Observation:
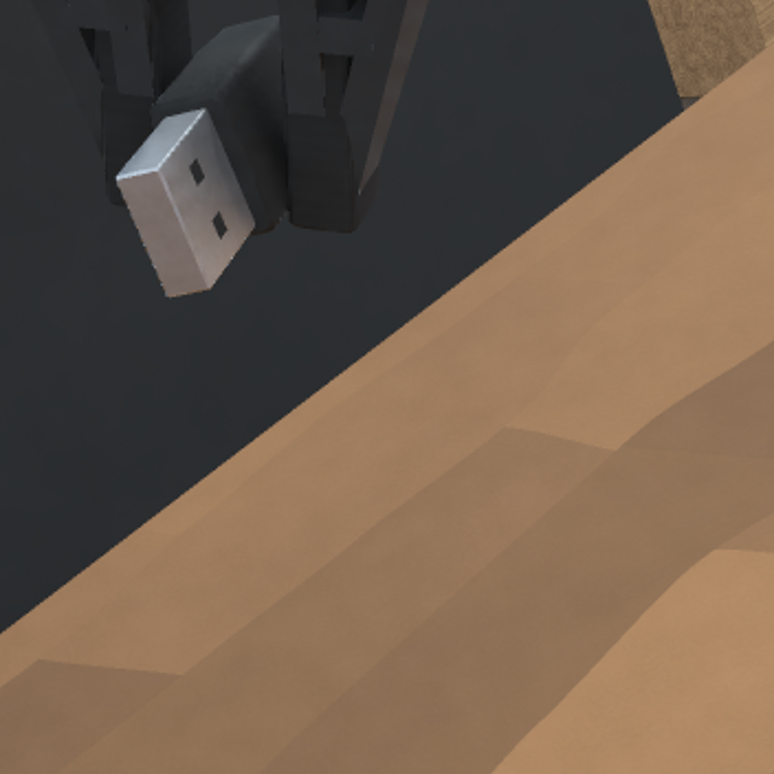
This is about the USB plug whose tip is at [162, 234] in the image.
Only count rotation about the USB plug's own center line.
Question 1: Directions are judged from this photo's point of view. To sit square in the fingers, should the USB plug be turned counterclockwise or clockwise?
clockwise
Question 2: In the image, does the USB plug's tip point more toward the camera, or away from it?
toward
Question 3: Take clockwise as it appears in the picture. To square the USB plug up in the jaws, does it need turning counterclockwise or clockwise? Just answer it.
clockwise
